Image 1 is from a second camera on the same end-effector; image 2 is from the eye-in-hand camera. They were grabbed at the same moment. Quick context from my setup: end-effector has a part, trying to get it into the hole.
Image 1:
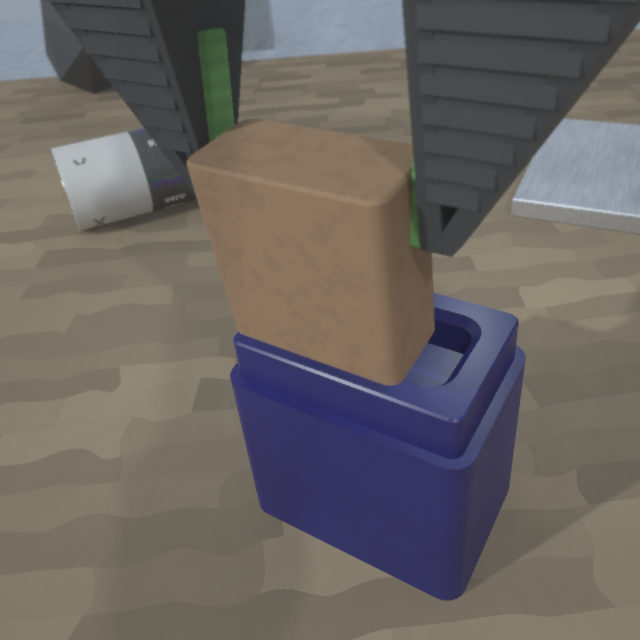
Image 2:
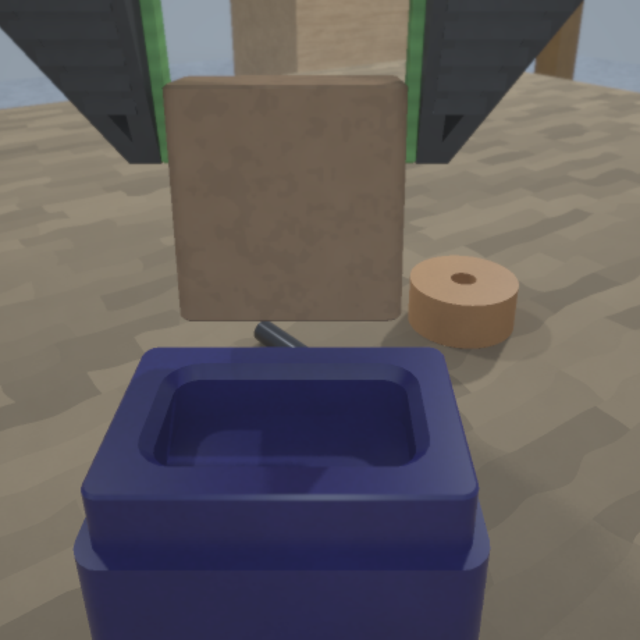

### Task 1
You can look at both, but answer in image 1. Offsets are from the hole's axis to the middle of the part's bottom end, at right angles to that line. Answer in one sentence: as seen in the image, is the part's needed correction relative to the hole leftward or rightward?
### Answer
Its needed correction is rightward.

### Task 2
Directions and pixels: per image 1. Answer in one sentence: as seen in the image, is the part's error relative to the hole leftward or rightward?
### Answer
Its error is leftward.

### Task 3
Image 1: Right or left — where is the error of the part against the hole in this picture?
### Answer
Left

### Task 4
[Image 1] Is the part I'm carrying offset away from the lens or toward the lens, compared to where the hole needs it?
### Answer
It's offset toward the lens.

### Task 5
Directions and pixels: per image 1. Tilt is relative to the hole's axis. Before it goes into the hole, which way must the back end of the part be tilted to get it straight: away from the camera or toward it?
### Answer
The back end must be tilted 5° away from the camera.

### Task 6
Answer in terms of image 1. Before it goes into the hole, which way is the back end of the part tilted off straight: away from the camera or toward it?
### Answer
The back end is tilted 5° toward the camera.

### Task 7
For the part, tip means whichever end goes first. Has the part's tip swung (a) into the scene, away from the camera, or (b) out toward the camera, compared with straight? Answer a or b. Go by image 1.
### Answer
a

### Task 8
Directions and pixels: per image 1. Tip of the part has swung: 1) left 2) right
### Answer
2

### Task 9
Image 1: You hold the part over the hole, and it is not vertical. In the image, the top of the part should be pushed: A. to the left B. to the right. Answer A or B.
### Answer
B
